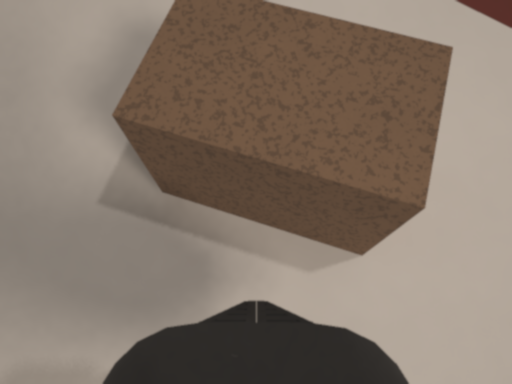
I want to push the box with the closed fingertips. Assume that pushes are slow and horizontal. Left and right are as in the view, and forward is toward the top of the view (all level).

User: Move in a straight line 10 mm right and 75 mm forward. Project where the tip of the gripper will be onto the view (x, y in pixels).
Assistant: (278, 139)

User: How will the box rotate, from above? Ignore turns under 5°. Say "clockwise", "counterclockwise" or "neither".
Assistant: neither

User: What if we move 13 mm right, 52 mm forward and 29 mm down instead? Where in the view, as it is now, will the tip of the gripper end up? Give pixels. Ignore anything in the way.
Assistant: (281, 210)

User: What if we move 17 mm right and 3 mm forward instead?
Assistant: (302, 310)

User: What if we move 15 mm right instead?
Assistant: (297, 319)

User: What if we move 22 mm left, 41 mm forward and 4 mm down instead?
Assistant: (204, 217)

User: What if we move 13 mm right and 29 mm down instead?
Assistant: (285, 322)

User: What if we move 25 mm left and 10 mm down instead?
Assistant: (193, 320)

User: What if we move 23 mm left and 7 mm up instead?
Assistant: (189, 318)
